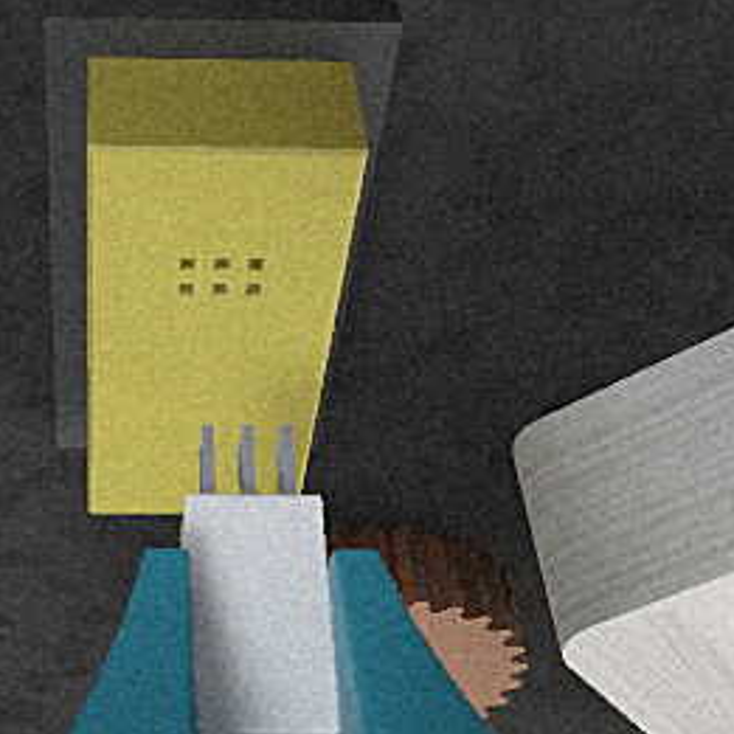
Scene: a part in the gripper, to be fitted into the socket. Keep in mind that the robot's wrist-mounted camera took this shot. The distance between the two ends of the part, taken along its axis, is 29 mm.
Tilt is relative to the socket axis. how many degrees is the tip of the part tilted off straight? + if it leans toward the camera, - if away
+9°
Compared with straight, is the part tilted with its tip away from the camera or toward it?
It's tilted with its tip toward the camera.
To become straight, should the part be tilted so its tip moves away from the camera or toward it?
It should be tilted so its tip moves away from the camera.
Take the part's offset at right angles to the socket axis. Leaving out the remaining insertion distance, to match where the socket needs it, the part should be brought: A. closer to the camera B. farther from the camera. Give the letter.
B
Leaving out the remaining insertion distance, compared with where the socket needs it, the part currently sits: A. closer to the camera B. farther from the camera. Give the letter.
A
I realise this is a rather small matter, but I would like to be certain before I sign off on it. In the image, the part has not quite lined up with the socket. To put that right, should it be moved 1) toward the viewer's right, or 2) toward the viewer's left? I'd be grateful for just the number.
2
